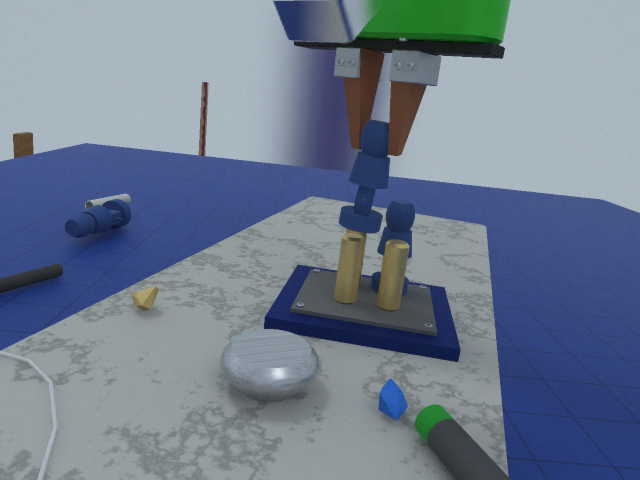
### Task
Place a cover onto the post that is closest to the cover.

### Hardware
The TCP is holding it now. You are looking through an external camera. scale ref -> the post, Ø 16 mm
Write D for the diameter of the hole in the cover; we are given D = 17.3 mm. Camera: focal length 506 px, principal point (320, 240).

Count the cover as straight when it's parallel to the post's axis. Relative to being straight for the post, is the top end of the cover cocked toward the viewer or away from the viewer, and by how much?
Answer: Toward the viewer, 2°
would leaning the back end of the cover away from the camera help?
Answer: yes
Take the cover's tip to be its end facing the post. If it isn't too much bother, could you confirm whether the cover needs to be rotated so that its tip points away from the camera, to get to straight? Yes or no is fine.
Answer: No
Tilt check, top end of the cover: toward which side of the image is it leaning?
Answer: Right
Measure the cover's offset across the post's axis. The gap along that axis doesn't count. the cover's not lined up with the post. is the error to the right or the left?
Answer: to the right
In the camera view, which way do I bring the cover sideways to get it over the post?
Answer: To the left
